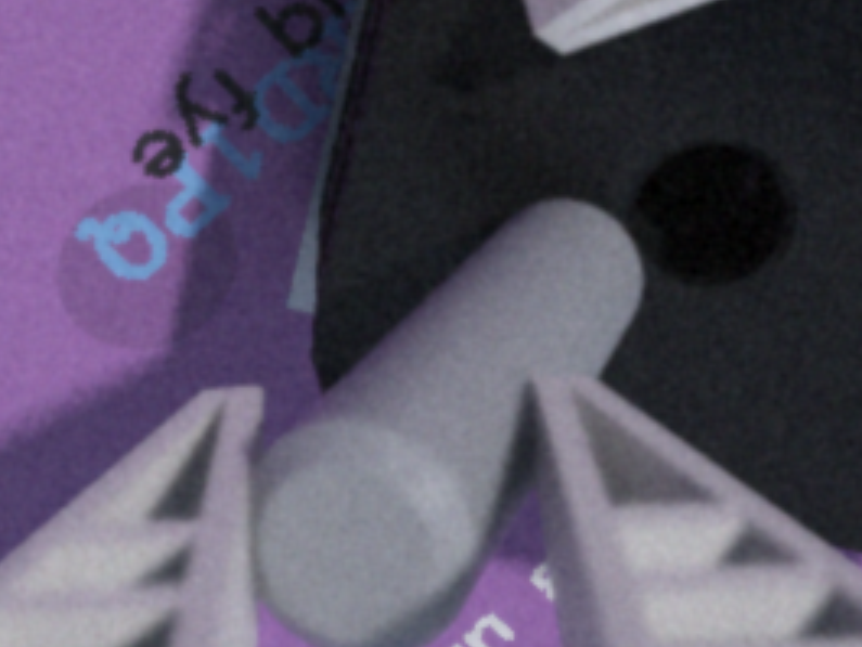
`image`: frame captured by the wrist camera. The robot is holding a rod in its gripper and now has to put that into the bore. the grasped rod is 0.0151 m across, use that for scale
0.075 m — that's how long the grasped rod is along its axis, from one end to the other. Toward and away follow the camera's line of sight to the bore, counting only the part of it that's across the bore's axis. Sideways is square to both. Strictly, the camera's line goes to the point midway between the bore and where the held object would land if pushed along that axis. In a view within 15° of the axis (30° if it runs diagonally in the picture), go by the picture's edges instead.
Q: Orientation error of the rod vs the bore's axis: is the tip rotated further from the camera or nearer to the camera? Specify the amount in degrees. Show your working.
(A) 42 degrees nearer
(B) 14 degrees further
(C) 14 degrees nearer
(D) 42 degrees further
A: Tip at [568, 271]
50 mm back along its center line: [445, 426]
If it were straight, that would be at [645, 537]
The difference has a component of 155.2 px nearer to the camera
At about 12.52 px/mm, that's 155.2 / 12.52 = 12.4 mm
Its rear end leans asin(12.4 / 50) = 14° that way, so its tip points further from the camera
=> B

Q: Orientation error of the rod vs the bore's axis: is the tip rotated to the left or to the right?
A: right

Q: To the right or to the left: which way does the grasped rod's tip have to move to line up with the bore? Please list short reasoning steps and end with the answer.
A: Tip at [568, 271], bore at [712, 219]
Gap along the axis ≈ 5.2 mm
Pushed straight in, it lands at [562, 251]
Its miss has a component of 150.8 px to the left
Scale that way ≈ 9.96 px/mm
Offset = 150.8 / 9.96 = 15.1 mm
=> right
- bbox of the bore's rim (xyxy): [636, 147, 788, 290]
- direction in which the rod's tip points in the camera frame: [0.29, -0.11, 0.95]
